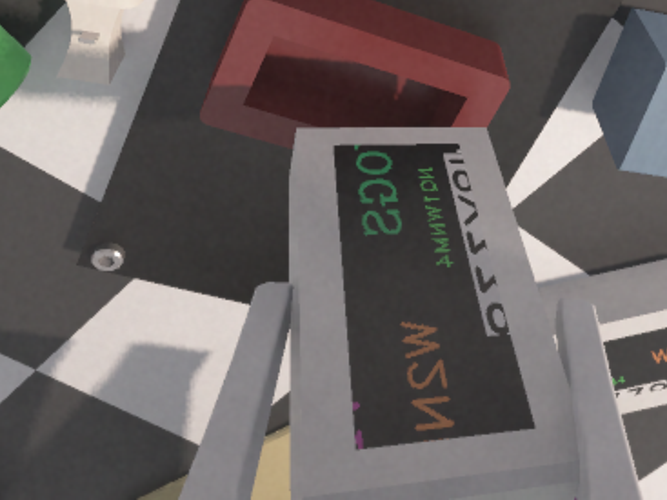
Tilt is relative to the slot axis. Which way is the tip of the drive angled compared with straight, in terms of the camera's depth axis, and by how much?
Toward the camera, 4.0°
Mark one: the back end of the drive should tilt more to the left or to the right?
left
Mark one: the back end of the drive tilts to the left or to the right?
right
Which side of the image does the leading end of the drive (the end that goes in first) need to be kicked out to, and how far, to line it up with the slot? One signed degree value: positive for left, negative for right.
-6.4°
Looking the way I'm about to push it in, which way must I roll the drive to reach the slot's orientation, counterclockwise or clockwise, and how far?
Clockwise, 14.3°.
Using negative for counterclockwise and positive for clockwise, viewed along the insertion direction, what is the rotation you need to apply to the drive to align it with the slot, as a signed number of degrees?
+14.3°
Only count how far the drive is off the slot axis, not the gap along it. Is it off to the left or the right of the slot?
right
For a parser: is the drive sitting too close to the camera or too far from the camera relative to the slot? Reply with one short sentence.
It is too far from the camera.
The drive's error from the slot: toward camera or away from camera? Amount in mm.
Away from camera, 4.7 mm.
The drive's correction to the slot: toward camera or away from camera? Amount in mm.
Toward camera, 4.7 mm.
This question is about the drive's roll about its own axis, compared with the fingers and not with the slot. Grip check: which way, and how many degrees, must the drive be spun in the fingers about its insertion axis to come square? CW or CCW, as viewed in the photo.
CCW 8.7°
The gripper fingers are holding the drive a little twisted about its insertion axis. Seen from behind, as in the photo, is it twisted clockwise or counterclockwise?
Clockwise
